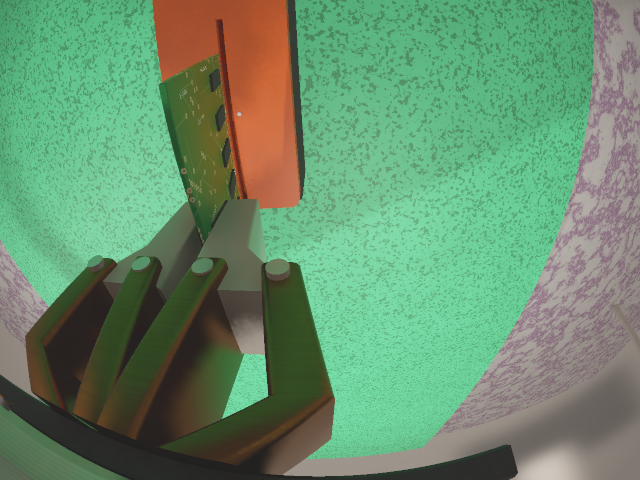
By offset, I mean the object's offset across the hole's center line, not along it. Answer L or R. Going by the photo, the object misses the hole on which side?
R
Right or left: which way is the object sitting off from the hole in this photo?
right
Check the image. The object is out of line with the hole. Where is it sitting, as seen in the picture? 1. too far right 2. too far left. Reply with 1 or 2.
1
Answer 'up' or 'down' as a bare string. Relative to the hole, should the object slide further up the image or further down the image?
up
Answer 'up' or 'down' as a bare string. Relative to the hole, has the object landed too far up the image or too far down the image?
down
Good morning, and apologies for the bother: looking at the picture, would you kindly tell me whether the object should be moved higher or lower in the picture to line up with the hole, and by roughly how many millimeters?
Higher, by 17.8 mm
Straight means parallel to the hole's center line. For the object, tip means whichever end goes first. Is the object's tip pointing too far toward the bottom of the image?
No
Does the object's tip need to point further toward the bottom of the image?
Yes
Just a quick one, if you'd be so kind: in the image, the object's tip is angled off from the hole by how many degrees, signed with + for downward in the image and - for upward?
-5°
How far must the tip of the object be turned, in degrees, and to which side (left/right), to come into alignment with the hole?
10 degrees, right
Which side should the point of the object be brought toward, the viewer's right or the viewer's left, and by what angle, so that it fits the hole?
The viewer's right, 10°
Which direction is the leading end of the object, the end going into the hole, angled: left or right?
left
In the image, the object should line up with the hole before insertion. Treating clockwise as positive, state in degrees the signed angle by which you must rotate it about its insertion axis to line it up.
-2°
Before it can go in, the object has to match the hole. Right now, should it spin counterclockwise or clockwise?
counterclockwise
